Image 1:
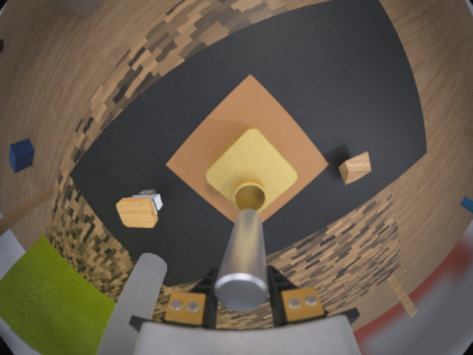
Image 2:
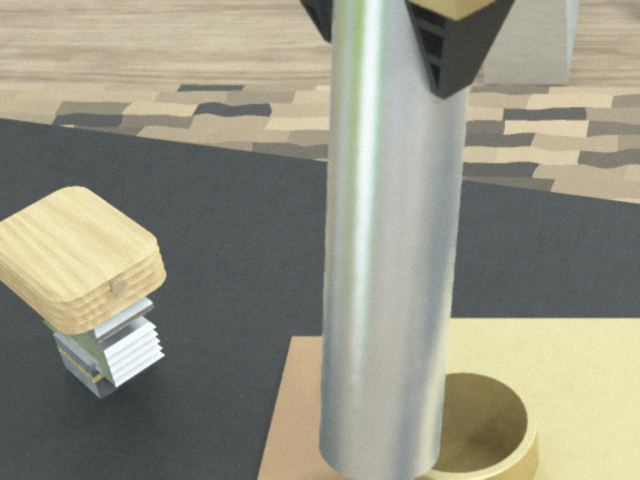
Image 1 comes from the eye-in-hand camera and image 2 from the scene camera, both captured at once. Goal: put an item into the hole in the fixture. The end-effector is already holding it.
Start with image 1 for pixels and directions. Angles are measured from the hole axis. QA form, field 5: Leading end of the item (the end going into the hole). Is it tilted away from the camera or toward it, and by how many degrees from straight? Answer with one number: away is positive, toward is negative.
16°
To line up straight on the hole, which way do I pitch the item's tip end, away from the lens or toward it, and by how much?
Toward the lens, 16°
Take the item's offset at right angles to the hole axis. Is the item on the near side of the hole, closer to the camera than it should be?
No
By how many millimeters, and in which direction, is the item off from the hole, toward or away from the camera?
23.5 mm away from the camera
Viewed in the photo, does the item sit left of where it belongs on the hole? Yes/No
Yes
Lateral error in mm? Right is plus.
-4.0 mm
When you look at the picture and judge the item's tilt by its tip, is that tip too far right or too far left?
The tip is too far right.
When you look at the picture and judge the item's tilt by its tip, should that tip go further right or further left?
The tip should go further left.
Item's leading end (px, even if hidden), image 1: (248, 220)
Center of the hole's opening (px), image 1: (250, 199)
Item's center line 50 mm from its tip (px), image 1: (246, 239)
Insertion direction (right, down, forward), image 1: [-0.01, -0.35, 0.94]
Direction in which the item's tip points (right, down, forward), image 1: [0.09, -0.08, 0.99]
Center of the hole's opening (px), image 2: (459, 420)
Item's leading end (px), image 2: (378, 454)
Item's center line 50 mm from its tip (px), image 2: (389, 261)
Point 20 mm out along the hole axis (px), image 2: (453, 361)
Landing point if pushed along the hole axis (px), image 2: (380, 470)
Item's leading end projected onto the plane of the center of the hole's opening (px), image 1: (248, 217)
